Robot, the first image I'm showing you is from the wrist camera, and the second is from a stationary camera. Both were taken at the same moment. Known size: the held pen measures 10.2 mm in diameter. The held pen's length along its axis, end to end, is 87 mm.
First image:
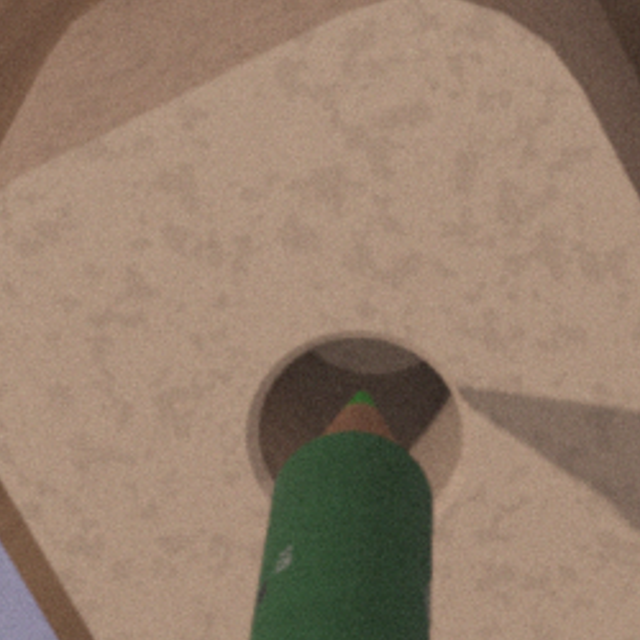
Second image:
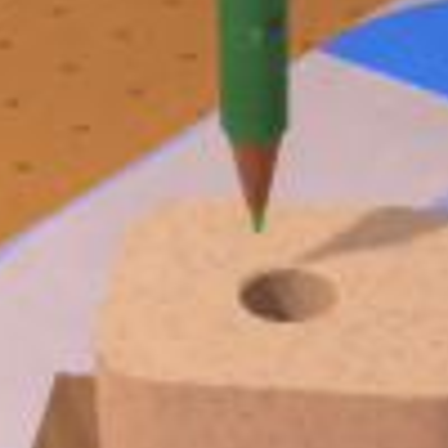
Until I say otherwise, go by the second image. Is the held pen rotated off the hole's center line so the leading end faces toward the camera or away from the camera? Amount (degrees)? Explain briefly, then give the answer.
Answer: If it were straight, the held pen would be seen about 57° from end-on
It's seen about 57° from end-on
Its rear end leans 57 - 57 = 0°
Final answer: 0°
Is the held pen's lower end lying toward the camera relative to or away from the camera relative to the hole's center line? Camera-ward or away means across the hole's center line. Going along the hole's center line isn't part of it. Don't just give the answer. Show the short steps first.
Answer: The second image: leading end at [257, 231], hole at [290, 291]
The first image: leading end at [362, 398], hole at [359, 438]
Let g be the gap along the axis, d the offset away from the second image's camera, and s the offset to the right in the second image
s ≈ -4.8 mm
In the second image it looks 9.2 mm out along the axis: 0.83 g + 0.56 d = 9.2
In the first image it looks -2.7 mm out along the axis: 0.38 g - 0.6 d + 0.71 s = -2.7
Solving: g = 8.3 mm, d = 4.1 mm
Final answer: Away
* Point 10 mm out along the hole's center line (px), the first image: [354, 492]
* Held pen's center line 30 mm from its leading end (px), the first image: [345, 584]
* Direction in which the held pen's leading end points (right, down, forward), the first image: [0.03, -0.25, 0.97]
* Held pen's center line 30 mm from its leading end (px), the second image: [253, 55]
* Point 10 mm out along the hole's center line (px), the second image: [289, 236]
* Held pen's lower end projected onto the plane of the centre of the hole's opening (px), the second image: [258, 277]
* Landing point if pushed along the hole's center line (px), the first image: [366, 356]
